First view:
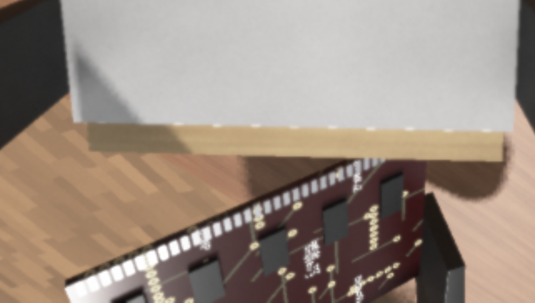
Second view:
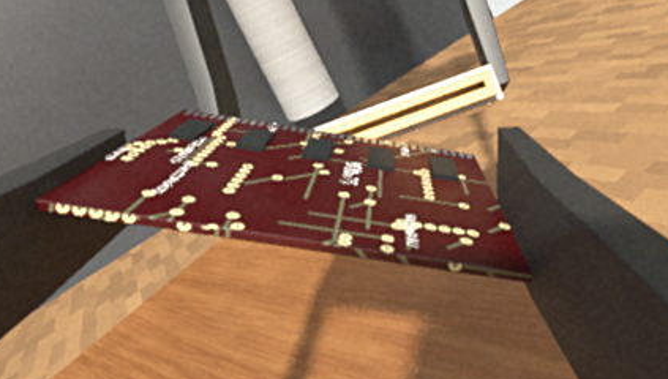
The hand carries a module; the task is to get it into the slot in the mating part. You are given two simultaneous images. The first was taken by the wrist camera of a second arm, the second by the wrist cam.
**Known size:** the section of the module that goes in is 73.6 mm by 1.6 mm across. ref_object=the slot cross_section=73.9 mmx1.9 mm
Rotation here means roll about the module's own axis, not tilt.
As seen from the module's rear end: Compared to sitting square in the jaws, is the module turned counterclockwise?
No
